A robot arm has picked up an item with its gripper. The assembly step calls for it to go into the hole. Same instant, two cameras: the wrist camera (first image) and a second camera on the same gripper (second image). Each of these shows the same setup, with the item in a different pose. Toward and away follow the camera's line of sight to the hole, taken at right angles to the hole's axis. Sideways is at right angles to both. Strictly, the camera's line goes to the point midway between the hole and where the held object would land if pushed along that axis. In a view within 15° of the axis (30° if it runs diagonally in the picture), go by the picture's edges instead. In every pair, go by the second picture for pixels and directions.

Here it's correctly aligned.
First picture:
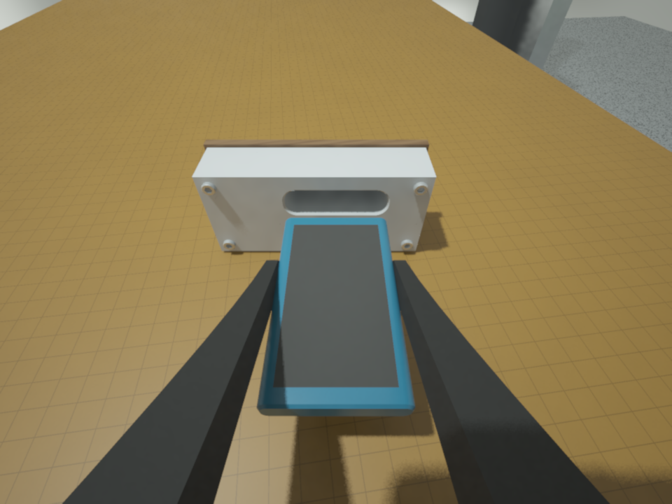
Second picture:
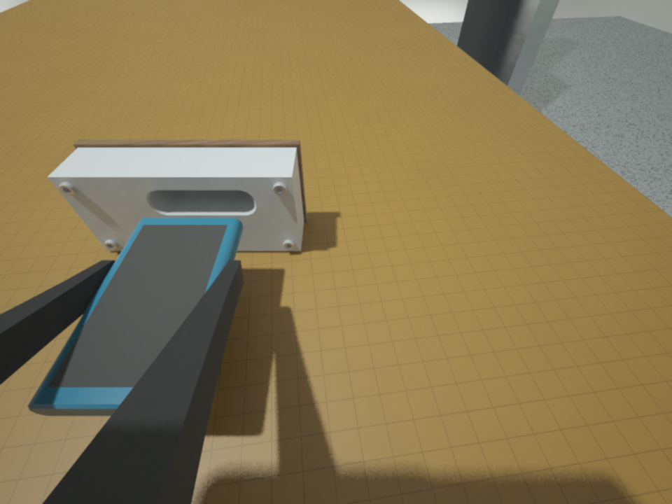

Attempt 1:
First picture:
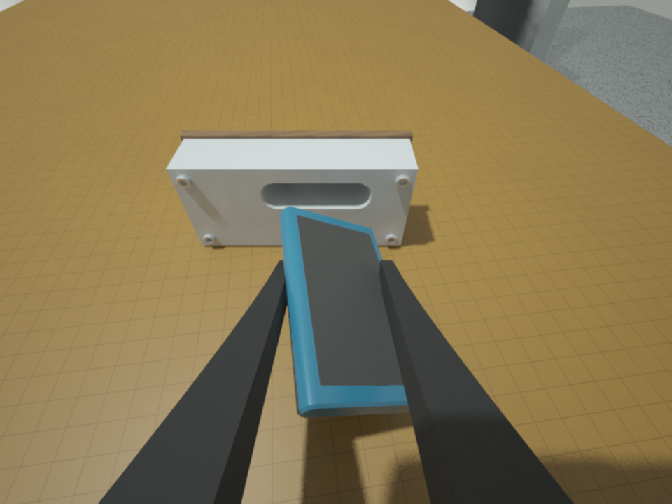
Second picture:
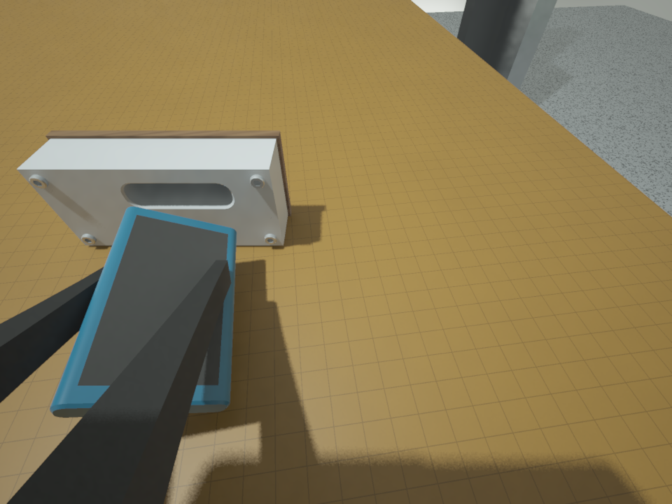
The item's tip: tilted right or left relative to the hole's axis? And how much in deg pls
8° left
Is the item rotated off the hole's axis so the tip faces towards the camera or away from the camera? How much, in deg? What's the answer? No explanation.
6° away
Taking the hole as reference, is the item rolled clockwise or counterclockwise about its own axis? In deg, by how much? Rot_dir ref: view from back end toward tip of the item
28° clockwise

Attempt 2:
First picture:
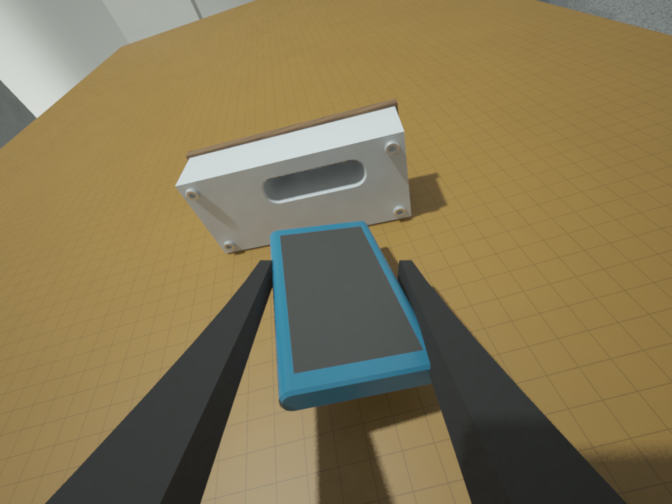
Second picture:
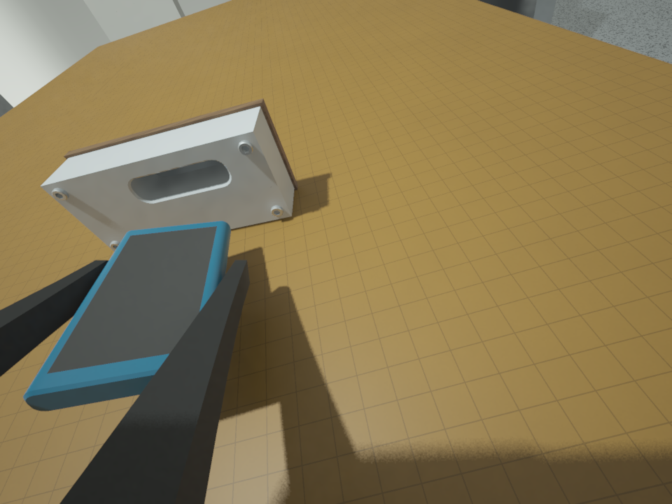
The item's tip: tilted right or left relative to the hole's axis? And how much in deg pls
1° left
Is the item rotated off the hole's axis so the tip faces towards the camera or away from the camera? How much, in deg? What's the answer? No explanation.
15° away
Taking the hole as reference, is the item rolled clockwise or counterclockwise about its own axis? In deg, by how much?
14° clockwise

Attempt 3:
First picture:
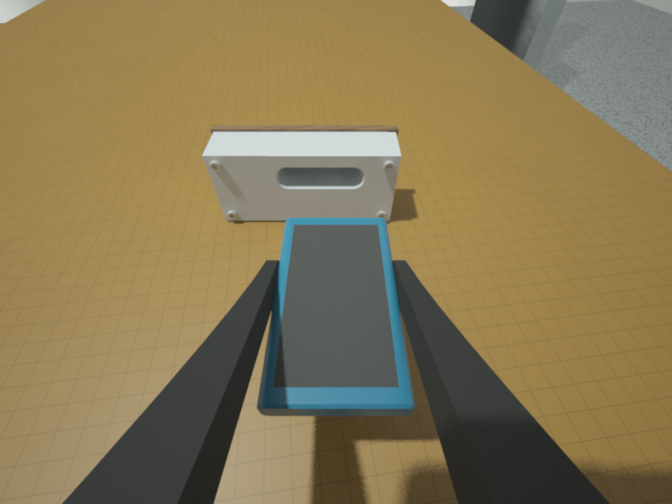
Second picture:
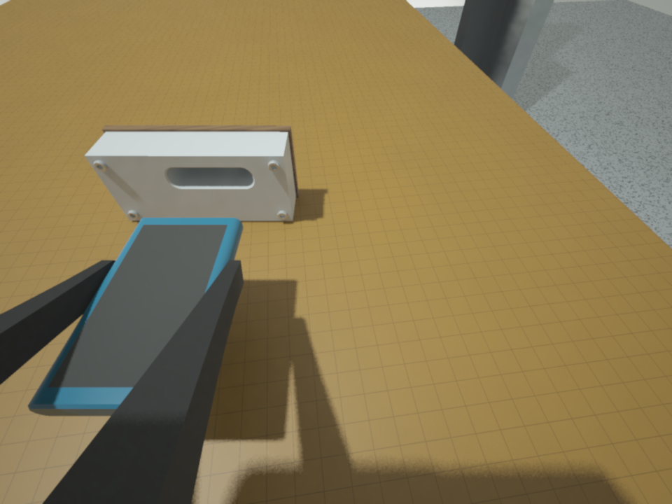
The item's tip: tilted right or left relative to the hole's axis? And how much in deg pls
1° right
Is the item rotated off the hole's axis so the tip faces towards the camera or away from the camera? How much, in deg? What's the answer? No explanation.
2° away
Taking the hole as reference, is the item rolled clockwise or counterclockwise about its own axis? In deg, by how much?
0°
